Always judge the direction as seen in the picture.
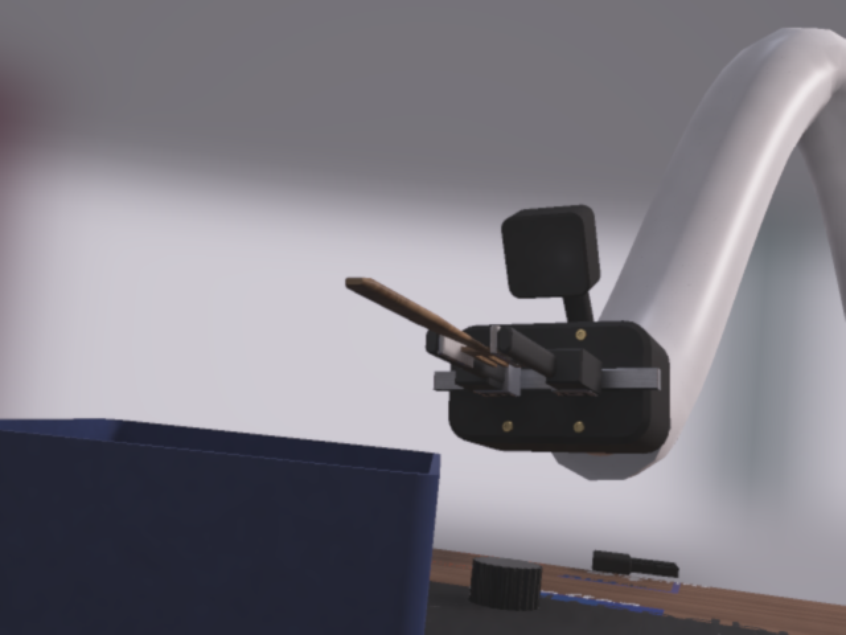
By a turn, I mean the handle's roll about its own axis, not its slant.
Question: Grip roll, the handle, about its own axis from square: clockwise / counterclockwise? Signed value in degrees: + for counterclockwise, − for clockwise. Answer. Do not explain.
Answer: -3
